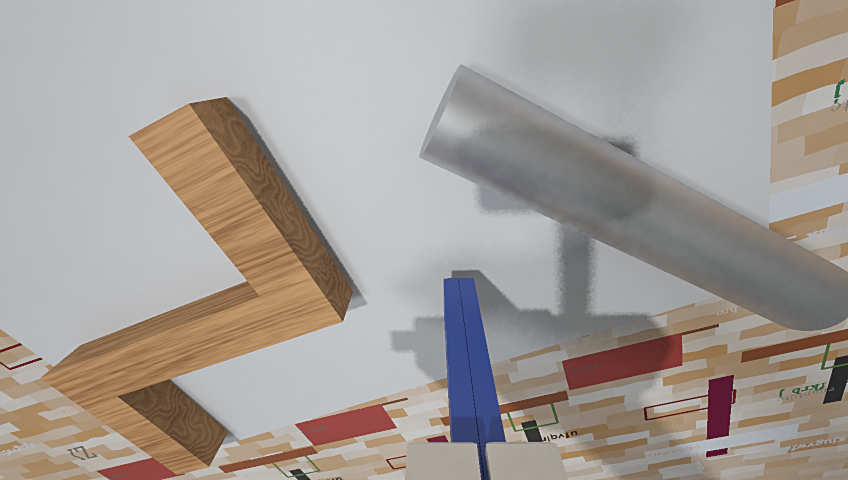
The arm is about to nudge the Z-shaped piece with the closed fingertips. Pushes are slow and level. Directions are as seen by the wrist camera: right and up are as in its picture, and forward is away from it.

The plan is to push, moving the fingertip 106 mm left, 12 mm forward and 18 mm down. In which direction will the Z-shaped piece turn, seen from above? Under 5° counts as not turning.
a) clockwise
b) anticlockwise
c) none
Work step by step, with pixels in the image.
The push goes from [457, 290] to [238, 323].
In the image, it goes mostly left.
The center of mass is at [195, 334].
The push's line passes through the center of mass.
Pushing left, through the center of mass, slides it with almost no turn.
Answer: c
